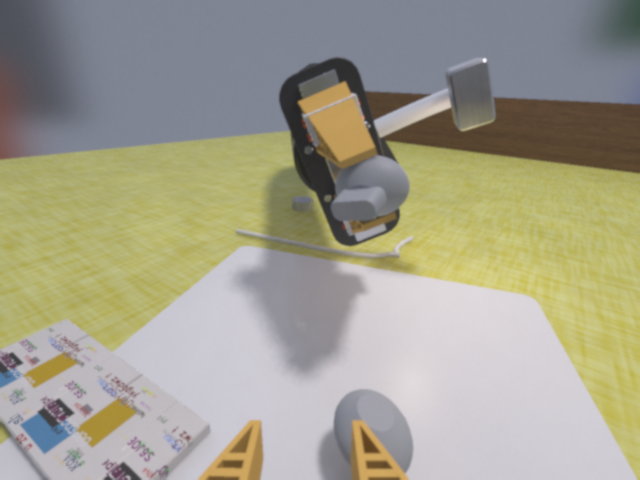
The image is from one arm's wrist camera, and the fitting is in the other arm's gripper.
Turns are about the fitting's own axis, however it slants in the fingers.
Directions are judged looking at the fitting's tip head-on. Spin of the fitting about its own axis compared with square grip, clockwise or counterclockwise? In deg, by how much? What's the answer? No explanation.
4° clockwise

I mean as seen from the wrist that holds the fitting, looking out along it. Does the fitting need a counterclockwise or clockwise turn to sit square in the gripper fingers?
clockwise

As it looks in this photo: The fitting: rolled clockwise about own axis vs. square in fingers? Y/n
yes

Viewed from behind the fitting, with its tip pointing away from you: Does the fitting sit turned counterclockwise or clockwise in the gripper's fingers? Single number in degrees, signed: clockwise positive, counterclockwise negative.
-4
